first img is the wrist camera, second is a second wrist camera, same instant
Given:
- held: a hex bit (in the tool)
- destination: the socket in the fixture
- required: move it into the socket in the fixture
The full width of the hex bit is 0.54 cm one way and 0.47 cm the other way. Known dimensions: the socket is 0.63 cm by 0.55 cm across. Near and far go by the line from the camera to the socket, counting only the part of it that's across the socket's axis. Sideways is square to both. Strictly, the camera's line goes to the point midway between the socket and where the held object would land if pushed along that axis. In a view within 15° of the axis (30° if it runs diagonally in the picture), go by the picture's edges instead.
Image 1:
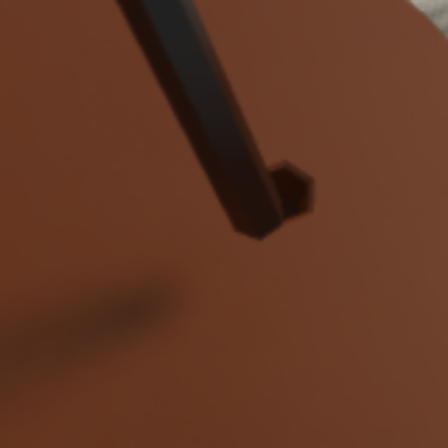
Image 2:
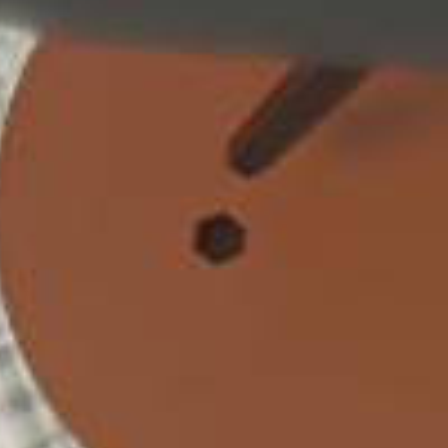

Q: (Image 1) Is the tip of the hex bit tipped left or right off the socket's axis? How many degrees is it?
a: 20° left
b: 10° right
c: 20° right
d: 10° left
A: c

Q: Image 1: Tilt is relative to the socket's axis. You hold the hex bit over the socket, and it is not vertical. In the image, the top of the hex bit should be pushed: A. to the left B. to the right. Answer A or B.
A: B

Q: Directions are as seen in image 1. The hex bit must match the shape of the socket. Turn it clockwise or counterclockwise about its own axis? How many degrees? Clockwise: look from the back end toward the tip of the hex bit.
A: 8° clockwise

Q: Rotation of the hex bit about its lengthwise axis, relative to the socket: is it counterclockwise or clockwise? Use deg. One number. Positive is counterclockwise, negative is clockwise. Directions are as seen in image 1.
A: +8

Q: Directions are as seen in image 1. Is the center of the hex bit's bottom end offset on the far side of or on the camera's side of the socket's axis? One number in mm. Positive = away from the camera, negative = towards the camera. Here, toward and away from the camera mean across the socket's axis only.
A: -8
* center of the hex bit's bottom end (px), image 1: (258, 216)
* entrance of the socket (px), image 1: (283, 192)
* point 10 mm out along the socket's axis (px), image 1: (300, 152)
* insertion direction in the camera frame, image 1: [-0.02, 0.46, 0.89]
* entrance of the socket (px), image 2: (220, 236)
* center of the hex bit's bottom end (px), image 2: (247, 156)
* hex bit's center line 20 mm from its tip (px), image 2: (286, 116)
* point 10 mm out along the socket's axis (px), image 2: (203, 215)
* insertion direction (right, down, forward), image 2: [0.02, 0.20, 0.98]
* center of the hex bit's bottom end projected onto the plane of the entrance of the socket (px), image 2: (261, 179)
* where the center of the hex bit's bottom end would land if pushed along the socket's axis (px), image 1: (243, 252)

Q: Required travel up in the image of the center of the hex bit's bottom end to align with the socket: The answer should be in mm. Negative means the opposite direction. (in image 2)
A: -7
